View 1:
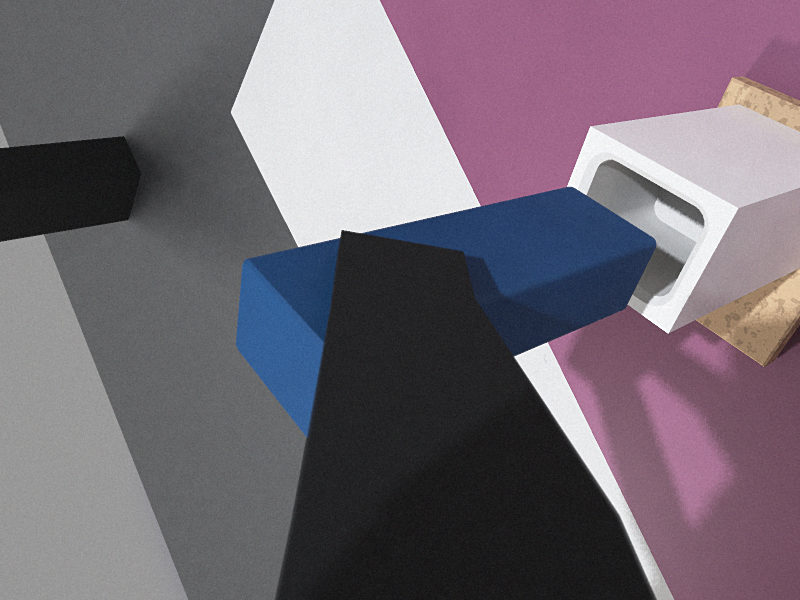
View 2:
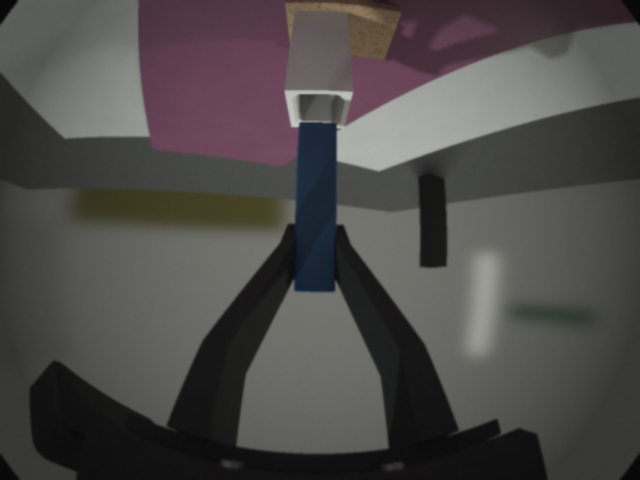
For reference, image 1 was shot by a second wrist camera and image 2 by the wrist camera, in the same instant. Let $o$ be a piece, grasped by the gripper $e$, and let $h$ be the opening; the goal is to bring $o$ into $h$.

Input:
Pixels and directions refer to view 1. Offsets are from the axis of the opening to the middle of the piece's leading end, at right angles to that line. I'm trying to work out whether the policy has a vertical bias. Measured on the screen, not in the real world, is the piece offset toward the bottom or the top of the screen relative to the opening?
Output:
Bottom
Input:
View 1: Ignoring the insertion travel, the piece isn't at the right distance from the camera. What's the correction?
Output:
Move it farther from the camera.
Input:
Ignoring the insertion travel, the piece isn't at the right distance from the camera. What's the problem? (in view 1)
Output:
It's too close to the camera.
